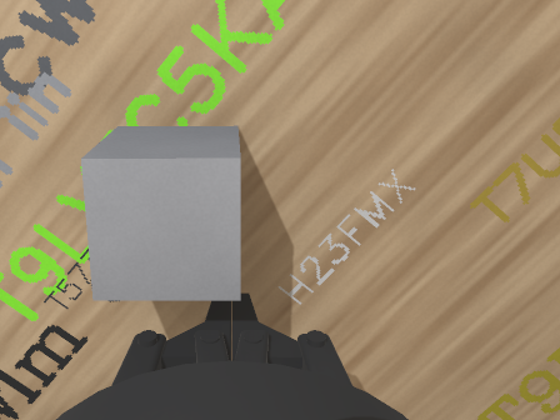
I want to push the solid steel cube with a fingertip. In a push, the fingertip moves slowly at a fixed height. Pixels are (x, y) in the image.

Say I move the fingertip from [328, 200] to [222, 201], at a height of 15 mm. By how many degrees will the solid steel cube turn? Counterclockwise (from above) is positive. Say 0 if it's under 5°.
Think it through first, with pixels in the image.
In the image, it goes mostly left.
The center of mass is at [172, 204]. Projected to the push's height, it's at [174, 200].
The push's line passes through the center of mass.
Pushing left, through the center of mass, slides it with almost no turn.
Answer: 0
